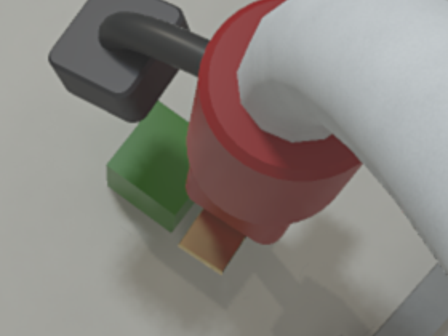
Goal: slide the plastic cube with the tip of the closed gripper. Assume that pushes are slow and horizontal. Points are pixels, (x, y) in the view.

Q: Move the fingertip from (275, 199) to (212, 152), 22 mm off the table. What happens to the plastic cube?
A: It slides, and turns counterclockwise by about 20° (seen from above).
